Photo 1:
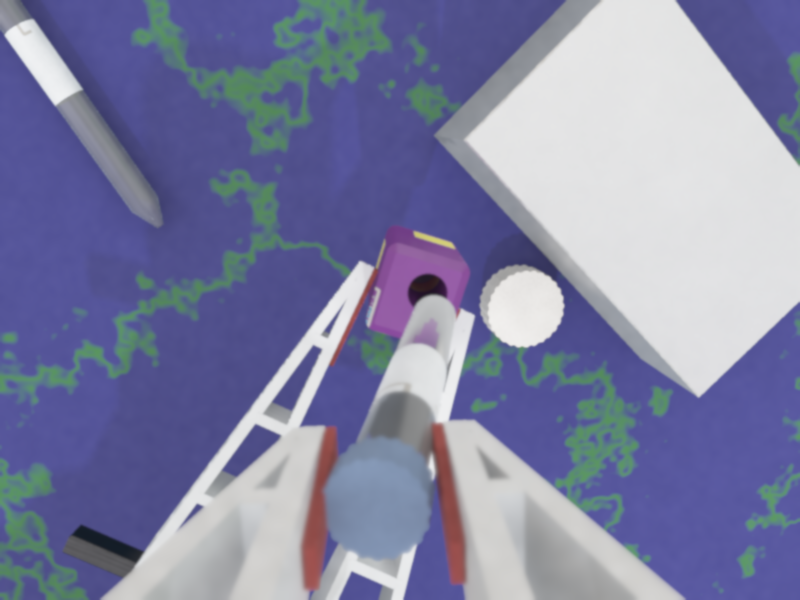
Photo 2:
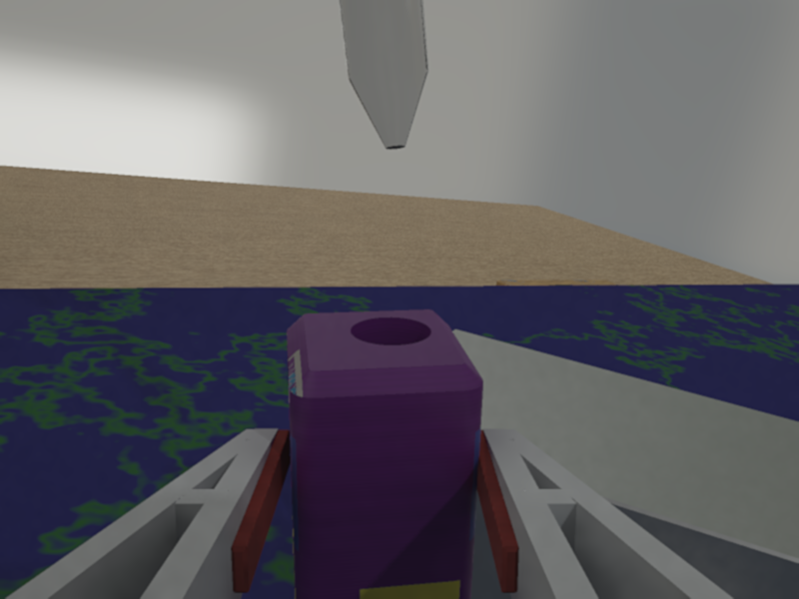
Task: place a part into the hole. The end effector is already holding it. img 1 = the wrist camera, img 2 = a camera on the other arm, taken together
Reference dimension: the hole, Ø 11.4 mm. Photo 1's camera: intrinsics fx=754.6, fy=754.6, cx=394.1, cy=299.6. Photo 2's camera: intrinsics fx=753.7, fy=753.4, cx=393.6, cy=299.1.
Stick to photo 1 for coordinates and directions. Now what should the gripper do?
Tilt the part's back end 8 deg right, pivoting on its tip. Move the part 0.9 mm left and 1.4 mm toward the bottom of the picture. Then slide it straight in.

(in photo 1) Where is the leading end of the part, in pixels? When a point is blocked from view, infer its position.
[436, 307]

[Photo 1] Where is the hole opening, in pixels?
[427, 293]

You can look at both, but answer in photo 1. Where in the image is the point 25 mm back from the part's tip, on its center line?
[428, 333]

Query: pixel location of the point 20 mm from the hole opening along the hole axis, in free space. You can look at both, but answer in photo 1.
[431, 308]

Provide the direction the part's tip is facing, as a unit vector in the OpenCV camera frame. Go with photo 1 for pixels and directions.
[0.12, -0.22, 0.97]

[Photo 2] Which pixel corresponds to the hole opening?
[390, 330]

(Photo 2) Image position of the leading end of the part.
[395, 147]

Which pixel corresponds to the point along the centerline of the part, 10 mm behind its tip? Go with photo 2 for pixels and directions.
[387, 69]

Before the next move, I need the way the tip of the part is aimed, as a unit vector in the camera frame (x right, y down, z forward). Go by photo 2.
[0.10, 0.92, 0.37]

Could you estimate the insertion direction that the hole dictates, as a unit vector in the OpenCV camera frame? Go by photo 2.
[-0.02, 0.95, 0.31]

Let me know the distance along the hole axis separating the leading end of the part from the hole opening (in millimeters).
25.3

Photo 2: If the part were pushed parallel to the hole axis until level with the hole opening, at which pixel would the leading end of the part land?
[392, 326]

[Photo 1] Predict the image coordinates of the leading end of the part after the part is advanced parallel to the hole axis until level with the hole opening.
[430, 288]
